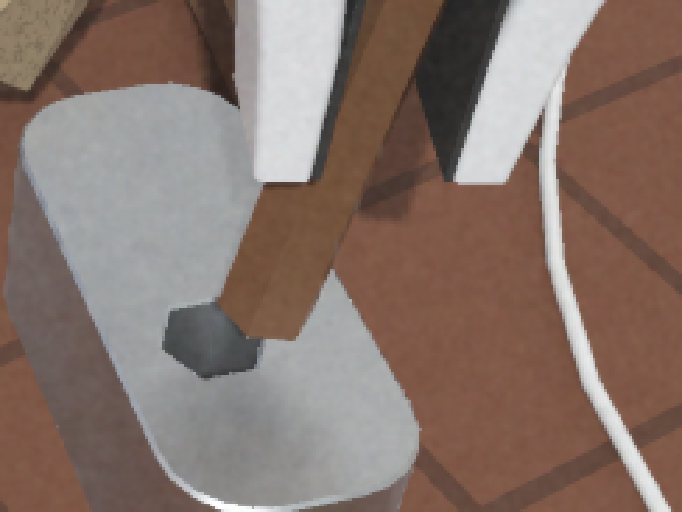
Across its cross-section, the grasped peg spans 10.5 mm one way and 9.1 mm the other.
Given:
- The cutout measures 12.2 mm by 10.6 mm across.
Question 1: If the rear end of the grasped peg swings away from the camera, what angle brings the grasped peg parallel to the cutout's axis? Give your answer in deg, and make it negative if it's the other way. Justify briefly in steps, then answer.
If it were straight, the grasped peg would be seen about 44° from end-on
It's seen about 50° from end-on
Its rear end leans 50 - 44 = 6° further from the camera, so its leading end points nearer to the camera
Answer: -6
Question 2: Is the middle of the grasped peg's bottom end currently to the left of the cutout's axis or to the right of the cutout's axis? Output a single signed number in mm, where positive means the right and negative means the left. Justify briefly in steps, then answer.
Leading end at [263, 311], cutout at [212, 336]
Gap along the axis ≈ 9.0 mm
Pushed straight in, it lands at [250, 367]
Its miss has a component of 42.9 px to the right
Scale that way ≈ 9.16 px/mm
Offset = 42.9 / 9.16 = 4.7 mm
Answer: 4.7
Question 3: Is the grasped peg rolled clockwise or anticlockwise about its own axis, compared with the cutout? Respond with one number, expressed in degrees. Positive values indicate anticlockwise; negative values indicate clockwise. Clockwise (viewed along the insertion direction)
-14
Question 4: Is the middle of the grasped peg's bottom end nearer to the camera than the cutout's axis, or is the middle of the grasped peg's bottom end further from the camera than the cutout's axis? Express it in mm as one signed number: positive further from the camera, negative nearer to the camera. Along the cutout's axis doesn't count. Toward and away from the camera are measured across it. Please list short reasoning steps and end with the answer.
Leading end at [263, 311], cutout at [212, 336]
Gap along the axis ≈ 9.0 mm
Pushed straight in, it lands at [250, 367]
Its miss has a component of 21.7 px nearer to the camera
Scale that way ≈ 6.63 px/mm
Offset = 21.7 / 6.63 = 3.3 mm
Answer: -3.3
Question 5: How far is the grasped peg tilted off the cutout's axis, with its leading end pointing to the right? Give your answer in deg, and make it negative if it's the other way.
-7
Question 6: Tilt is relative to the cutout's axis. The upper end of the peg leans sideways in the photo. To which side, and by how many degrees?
Right, 7°
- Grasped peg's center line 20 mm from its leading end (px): [322, 168]
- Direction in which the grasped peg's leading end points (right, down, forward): [-0.19, 0.70, 0.69]
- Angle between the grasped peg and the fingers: 9°
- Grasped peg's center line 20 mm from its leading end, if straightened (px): [295, 173]
